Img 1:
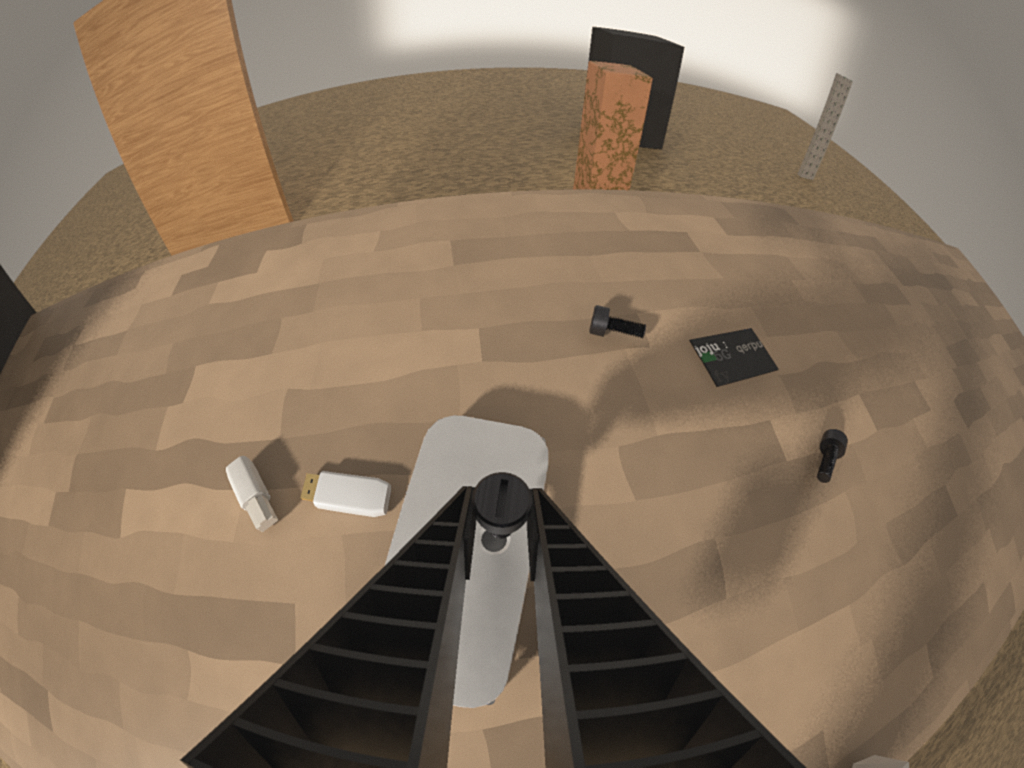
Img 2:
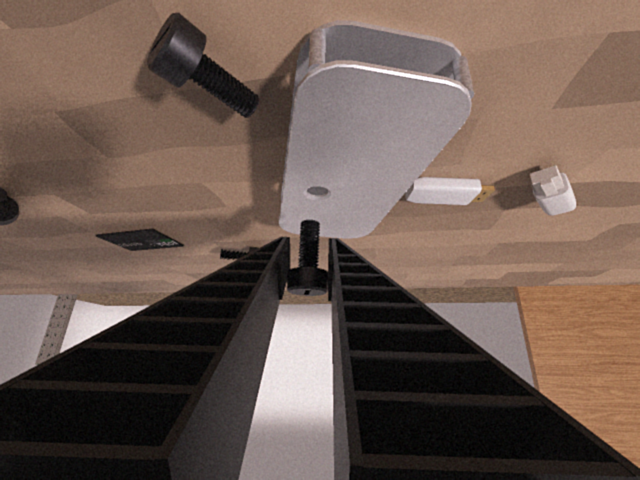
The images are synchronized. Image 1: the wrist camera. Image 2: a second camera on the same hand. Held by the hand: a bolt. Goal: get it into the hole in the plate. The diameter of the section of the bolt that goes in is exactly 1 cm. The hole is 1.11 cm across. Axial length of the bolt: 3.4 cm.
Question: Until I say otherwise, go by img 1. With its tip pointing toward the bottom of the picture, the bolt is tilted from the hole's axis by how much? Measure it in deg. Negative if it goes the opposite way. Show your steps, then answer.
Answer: Tip at (501, 527)
30 mm back along its center line: (501, 502)
If it were straight, that would be at (501, 504)
The difference has a component of 2.2 px toward the top of the picture
At about 2.91 px/mm, that's 2.2 / 2.91 = 0.8 mm
Its back end leans asin(0.8 / 30) = 2° that way, so its tip points toward the bottom of the picture
So: 2

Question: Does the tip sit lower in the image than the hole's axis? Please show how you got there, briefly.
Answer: Tip at (501, 527), hole at (493, 539)
Gap along the axis ≈ 15.9 mm
Pushed straight in, it lands at (501, 536)
Its miss has a component of 3.0 px toward the top of the picture
Scale that way ≈ 2.24 px/mm
Offset = 3.0 / 2.24 = 1.3 mm
So: no
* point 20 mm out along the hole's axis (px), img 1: (492, 528)
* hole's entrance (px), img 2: (317, 193)
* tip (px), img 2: (310, 223)
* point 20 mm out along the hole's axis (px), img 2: (316, 229)
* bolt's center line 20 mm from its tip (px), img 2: (308, 262)
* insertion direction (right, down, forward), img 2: [0.02, -0.93, 0.37]
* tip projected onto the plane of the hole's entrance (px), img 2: (311, 194)

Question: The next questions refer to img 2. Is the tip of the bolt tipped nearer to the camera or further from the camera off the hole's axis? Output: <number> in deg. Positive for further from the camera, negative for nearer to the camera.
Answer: -1
